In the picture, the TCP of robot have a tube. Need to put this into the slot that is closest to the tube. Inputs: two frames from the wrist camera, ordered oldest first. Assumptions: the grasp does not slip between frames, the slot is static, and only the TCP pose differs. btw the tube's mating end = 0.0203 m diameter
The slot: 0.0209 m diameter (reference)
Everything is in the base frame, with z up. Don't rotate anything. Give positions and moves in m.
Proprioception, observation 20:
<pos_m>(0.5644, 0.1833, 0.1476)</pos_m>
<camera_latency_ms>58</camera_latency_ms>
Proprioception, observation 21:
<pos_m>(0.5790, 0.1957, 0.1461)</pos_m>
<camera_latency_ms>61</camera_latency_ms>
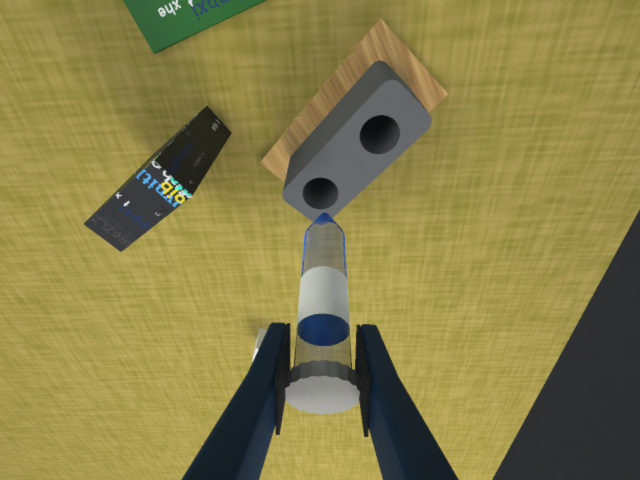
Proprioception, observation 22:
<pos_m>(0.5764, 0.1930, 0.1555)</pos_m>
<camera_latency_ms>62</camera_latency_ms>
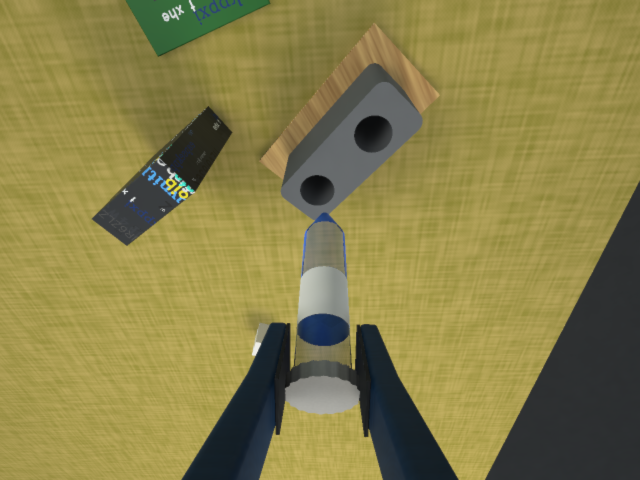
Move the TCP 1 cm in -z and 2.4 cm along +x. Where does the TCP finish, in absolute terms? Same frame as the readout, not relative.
(0.6004, 0.1930, 0.1455)
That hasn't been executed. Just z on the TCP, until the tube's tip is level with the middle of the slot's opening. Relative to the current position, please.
(0.0000, 0.0000, -0.0292)
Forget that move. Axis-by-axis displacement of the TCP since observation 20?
(0.0120, 0.0097, 0.0079)
